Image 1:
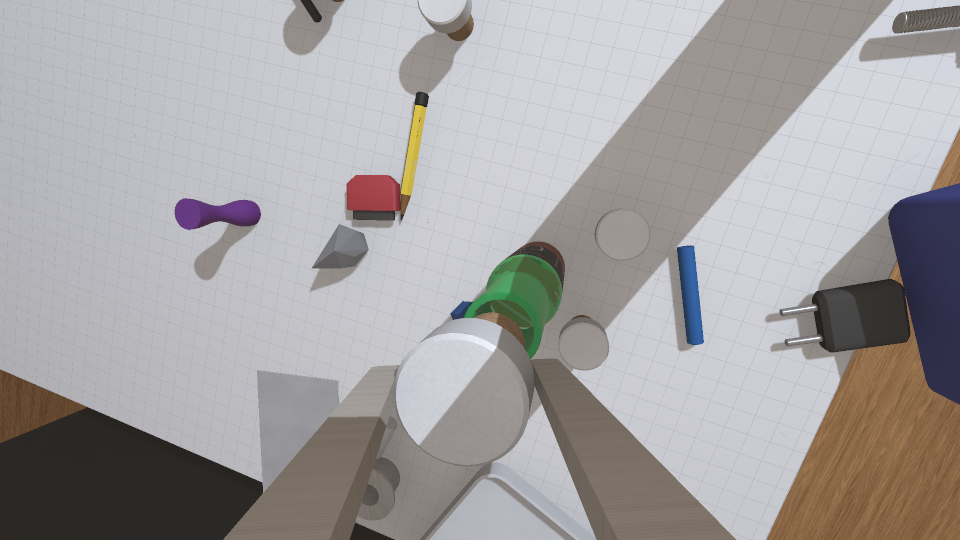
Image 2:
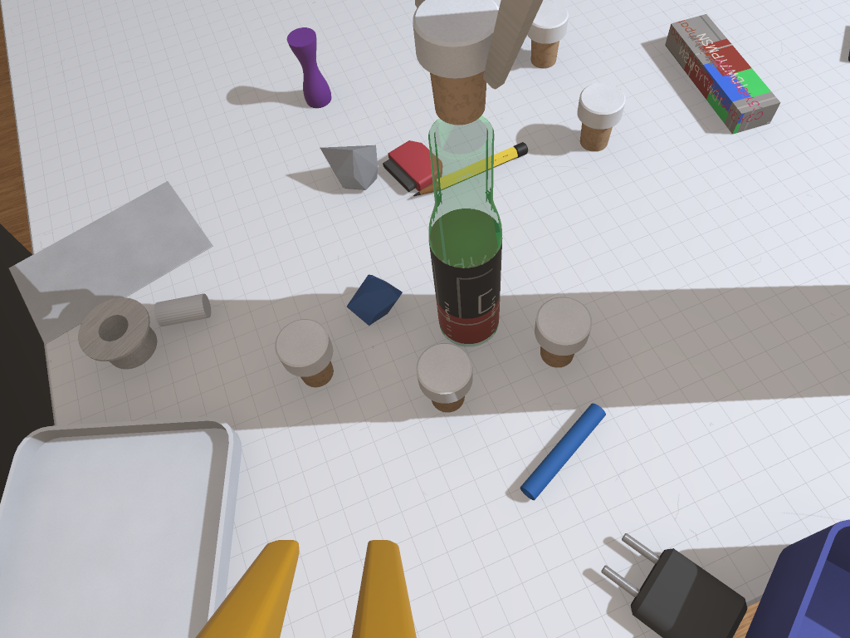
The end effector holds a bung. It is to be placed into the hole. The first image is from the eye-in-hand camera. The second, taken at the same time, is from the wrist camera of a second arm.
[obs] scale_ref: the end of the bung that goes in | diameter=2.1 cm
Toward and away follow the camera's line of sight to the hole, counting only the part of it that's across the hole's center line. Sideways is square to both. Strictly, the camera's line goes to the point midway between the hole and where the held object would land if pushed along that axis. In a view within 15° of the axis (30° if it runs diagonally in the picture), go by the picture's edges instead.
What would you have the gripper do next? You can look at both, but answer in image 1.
It's lined up and straight, so guide it straight in.
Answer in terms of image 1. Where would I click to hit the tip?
[492, 344]
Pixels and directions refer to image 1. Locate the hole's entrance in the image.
[501, 331]
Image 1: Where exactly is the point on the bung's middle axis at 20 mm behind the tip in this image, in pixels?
[478, 368]
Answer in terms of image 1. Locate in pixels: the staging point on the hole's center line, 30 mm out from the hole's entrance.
[482, 364]
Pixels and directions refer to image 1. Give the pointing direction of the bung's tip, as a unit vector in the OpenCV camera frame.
[0.21, -0.14, 0.97]
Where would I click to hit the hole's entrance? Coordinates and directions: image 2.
[461, 134]
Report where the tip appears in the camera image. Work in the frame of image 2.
[460, 106]
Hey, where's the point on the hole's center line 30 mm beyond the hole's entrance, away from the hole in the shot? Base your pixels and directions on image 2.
[458, 73]
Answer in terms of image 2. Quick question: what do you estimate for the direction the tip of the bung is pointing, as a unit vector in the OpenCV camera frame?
[0.08, 0.49, 0.87]
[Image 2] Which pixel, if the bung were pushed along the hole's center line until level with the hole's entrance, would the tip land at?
[461, 133]
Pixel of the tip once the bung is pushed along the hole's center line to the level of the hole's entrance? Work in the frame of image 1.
[500, 330]
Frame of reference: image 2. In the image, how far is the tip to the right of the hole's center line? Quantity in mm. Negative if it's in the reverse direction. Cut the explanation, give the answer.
+0.1
